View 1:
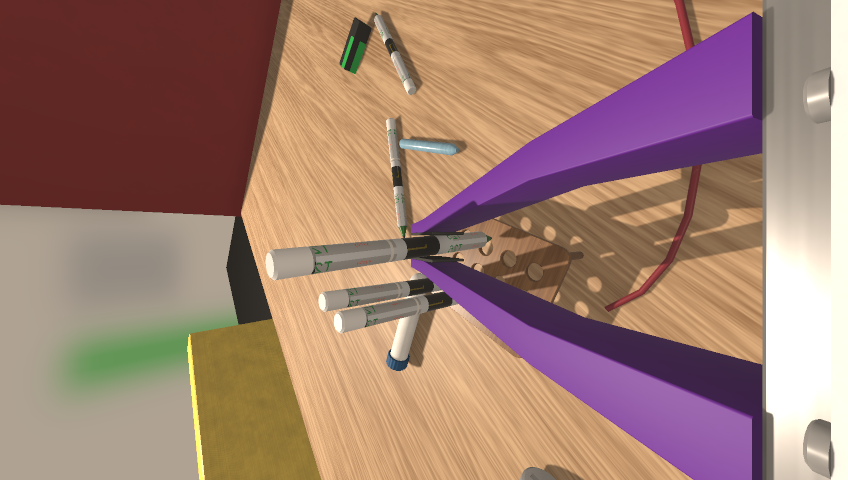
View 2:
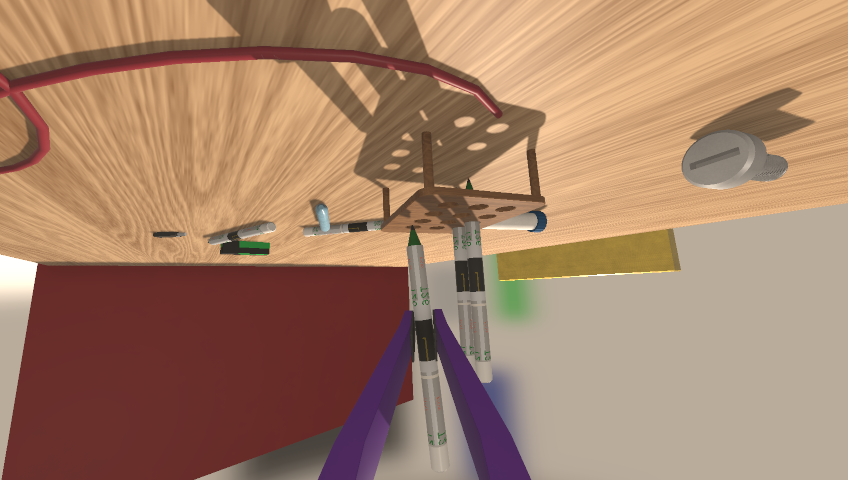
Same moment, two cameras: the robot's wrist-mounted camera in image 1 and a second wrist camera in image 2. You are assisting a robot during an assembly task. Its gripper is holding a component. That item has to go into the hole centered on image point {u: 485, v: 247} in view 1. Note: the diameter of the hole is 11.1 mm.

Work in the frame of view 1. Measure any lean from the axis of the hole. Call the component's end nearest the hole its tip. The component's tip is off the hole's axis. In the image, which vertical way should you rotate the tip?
Down
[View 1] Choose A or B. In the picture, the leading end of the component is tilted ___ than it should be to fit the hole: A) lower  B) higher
B
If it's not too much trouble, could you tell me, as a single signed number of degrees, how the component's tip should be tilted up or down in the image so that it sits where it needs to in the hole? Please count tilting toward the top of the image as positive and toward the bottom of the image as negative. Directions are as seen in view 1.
-4°
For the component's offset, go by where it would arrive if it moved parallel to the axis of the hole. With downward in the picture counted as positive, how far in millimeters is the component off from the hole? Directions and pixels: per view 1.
-6.3 mm
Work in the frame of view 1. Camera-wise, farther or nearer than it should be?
Nearer
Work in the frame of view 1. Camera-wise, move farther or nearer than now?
Farther
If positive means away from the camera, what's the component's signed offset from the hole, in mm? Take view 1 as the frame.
-7.2 mm
